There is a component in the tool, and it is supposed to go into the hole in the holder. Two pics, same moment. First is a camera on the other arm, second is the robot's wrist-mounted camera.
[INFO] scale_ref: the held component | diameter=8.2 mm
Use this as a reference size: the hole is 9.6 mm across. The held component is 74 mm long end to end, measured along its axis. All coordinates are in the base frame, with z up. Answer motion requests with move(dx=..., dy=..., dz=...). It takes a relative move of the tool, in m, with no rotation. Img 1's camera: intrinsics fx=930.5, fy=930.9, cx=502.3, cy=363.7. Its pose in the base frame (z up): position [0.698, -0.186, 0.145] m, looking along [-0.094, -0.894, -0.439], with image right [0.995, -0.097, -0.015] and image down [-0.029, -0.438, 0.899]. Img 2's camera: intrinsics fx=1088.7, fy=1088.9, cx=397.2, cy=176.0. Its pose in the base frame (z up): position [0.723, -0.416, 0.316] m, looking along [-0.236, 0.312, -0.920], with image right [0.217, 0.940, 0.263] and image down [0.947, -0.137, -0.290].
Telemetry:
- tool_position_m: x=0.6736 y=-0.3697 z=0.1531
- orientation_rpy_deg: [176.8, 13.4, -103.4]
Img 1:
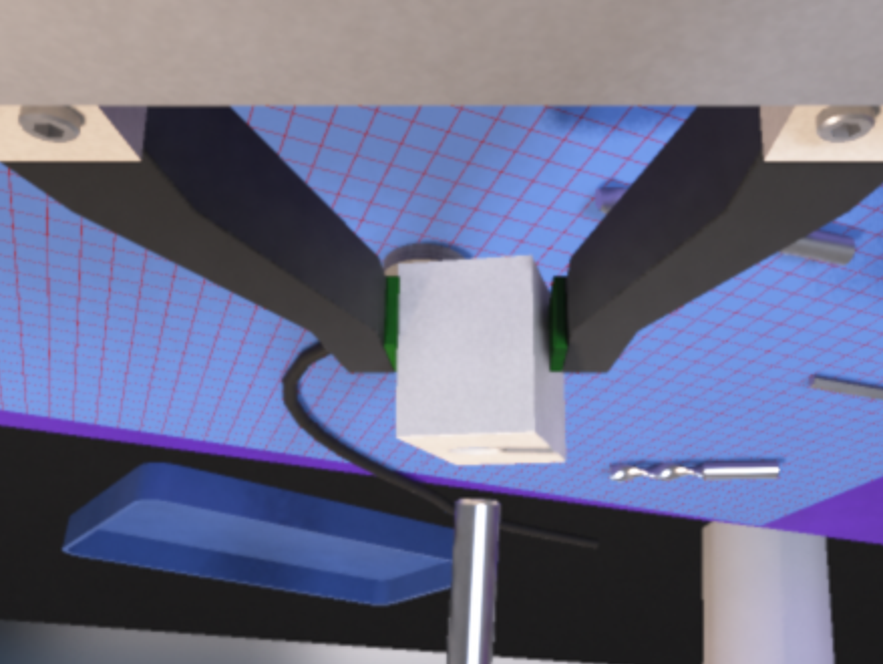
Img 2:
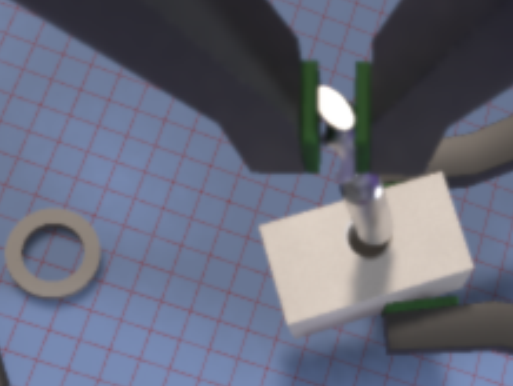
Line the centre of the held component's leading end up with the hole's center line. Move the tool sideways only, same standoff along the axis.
move(dx=-0.0003, dy=-0.0014, dz=-0.0003)
